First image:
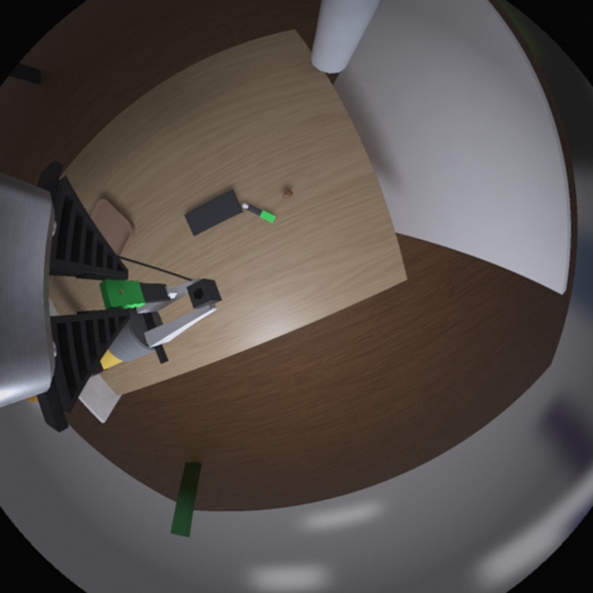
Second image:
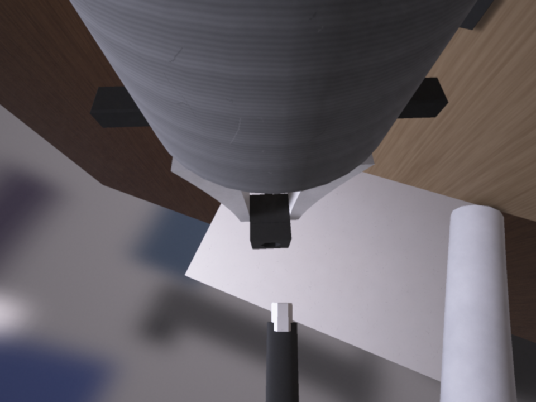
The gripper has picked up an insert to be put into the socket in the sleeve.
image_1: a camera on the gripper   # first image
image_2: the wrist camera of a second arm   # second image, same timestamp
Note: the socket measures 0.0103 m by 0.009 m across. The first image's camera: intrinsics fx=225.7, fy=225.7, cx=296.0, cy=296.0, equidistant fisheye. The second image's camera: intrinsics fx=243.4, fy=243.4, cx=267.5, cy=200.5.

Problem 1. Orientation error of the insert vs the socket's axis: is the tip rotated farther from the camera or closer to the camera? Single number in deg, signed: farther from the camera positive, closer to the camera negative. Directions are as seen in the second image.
-2.1

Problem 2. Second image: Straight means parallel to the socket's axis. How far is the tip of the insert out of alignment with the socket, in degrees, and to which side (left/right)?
3.4 degrees, right

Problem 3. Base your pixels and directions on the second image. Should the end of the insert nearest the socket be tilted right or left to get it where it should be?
left

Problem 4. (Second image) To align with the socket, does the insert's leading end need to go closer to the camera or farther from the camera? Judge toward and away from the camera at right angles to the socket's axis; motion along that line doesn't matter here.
Farther

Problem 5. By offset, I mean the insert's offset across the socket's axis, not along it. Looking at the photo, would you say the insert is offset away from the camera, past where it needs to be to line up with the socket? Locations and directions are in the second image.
No
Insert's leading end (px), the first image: (172,292)
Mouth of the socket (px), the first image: (198,293)
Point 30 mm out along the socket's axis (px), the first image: (179,293)
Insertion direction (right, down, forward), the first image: [0.04, 0.00, 1.00]
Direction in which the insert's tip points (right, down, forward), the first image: [-0.02, -0.03, 1.00]
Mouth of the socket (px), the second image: (270,244)
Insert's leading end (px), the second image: (282,302)
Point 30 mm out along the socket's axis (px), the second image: (273,310)
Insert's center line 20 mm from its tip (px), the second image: (282,356)
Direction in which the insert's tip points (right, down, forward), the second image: [0.02, -0.93, 0.36]
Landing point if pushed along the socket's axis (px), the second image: (278,241)
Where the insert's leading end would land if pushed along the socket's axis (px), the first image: (190,292)
